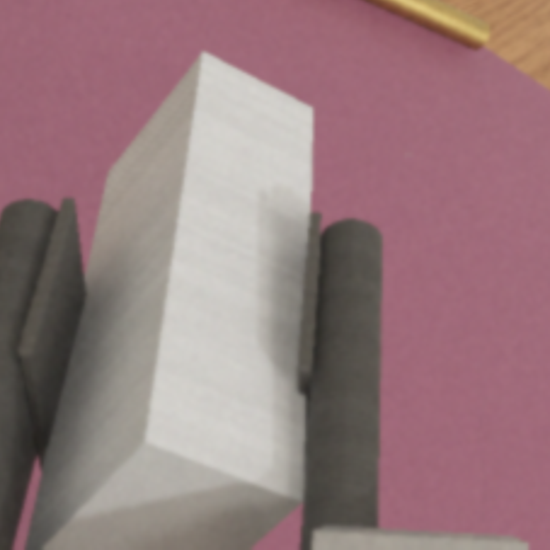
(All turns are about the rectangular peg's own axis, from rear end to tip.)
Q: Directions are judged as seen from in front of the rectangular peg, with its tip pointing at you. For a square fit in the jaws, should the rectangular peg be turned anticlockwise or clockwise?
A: clockwise
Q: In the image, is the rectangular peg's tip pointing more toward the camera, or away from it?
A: away
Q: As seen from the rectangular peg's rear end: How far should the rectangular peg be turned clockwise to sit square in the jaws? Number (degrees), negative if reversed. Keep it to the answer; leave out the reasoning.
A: -31.4
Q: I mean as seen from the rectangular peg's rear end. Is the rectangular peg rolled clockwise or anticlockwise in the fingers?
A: clockwise
